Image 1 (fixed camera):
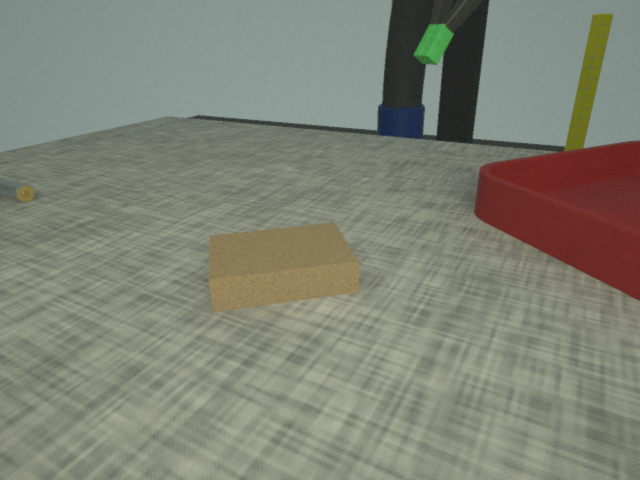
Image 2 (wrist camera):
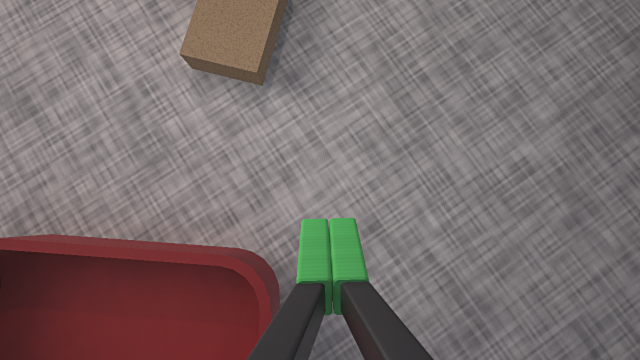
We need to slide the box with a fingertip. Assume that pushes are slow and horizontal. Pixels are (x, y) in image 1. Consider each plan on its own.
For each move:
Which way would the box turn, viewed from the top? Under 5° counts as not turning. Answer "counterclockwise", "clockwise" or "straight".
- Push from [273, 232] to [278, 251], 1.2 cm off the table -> straight
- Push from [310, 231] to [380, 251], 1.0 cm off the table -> clockwise
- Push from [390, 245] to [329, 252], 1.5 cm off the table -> straight
